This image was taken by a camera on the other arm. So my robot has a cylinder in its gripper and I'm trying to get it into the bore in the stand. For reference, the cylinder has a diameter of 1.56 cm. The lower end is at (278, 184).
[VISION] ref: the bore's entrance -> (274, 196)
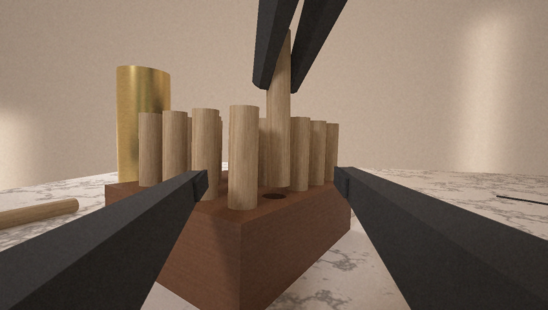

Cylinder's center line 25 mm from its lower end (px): (278, 147)

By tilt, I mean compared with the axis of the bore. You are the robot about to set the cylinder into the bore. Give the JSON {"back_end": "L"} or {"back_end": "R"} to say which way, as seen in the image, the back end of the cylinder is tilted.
{"back_end": "L"}

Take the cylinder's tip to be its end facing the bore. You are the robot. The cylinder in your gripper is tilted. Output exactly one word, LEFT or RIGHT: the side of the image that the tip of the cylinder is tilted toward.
RIGHT

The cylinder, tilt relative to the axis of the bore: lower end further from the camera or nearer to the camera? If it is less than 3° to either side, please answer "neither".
neither

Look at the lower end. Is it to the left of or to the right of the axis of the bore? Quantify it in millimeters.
2.3 mm right
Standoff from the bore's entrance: 6.4 mm

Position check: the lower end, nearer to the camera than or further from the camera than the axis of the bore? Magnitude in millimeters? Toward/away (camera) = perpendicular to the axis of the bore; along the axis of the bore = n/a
Hard to tell from this view: probably between 3.0 mm further and 15.0 mm further. I'd look again from closer, or from another side.
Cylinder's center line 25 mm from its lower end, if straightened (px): (279, 147)
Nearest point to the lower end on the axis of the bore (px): (274, 186)
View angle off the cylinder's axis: 78°
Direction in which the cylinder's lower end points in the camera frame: [0.00, 1.00, 0.08]
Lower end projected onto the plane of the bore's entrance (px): (277, 194)
